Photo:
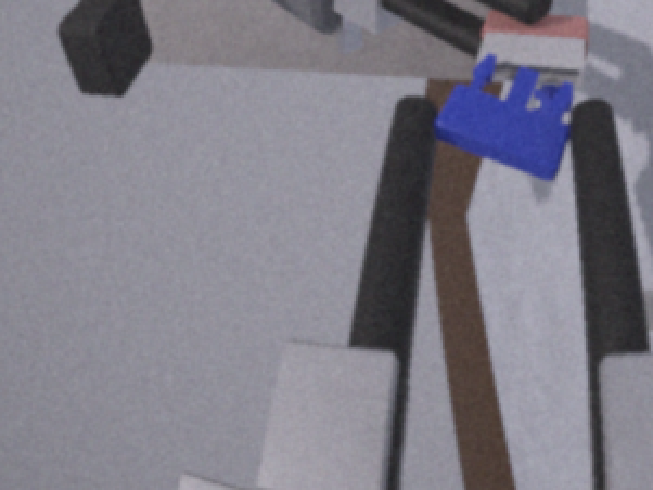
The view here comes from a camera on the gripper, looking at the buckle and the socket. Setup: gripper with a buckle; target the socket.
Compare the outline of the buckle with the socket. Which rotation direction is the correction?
Counterclockwise
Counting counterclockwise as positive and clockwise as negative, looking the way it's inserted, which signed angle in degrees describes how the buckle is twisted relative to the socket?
-12°
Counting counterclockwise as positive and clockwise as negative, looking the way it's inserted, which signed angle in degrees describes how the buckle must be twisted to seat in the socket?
12°
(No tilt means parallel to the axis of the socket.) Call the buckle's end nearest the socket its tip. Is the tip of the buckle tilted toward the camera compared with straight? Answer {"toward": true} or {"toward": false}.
{"toward": true}
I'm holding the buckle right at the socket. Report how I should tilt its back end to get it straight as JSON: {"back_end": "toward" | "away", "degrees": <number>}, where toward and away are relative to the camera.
{"back_end": "toward", "degrees": 8}
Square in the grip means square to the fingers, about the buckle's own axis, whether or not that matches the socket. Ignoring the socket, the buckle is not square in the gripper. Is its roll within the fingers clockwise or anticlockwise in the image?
Clockwise
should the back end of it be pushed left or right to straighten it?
right
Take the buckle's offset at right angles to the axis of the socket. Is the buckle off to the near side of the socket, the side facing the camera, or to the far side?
near
